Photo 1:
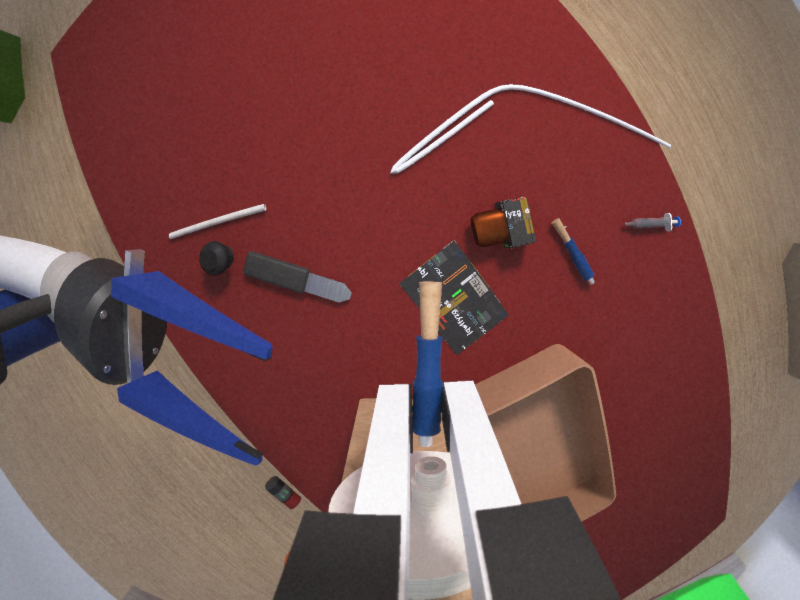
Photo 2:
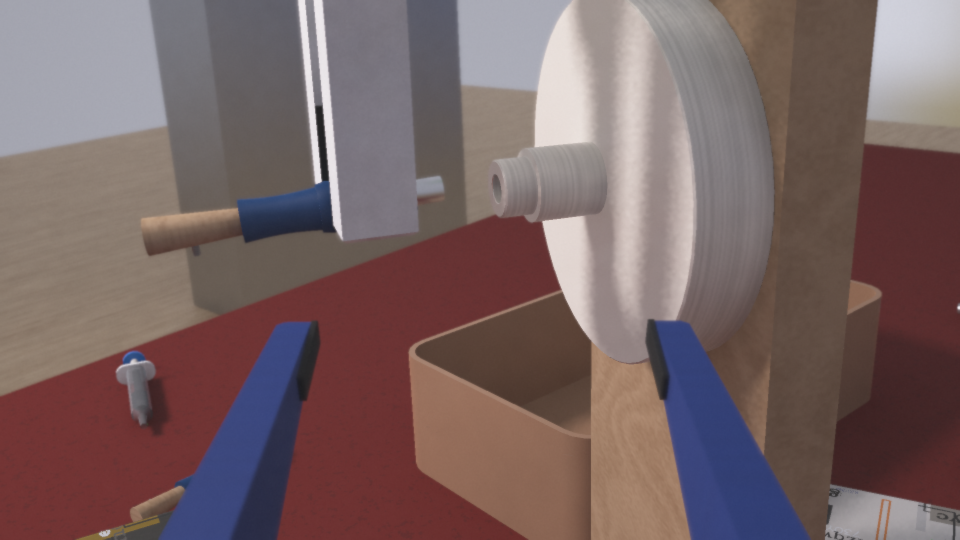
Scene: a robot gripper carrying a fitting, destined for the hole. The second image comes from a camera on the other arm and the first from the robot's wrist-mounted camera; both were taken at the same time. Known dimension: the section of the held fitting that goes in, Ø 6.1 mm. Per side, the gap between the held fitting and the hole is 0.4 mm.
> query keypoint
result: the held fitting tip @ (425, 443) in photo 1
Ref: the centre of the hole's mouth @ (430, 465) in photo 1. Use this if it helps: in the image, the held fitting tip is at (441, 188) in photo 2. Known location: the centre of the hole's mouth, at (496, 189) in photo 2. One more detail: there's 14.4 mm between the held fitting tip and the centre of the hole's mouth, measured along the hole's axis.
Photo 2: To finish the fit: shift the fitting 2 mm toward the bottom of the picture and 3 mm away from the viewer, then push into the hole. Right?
Not yet. Tilt the fitting's rear end 3° toward the top of the picture and 4° toward the viewer, pivoting on its tip. Then make that move, and push it straight in.
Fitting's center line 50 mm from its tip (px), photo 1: (429, 330)
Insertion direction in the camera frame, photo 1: [0.05, 0.98, 0.19]
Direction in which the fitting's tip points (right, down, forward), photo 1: [-0.01, 0.99, 0.13]
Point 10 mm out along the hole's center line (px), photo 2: (457, 193)
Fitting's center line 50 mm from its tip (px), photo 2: (228, 223)
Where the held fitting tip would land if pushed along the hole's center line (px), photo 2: (499, 181)
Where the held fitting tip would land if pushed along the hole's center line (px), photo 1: (425, 468)
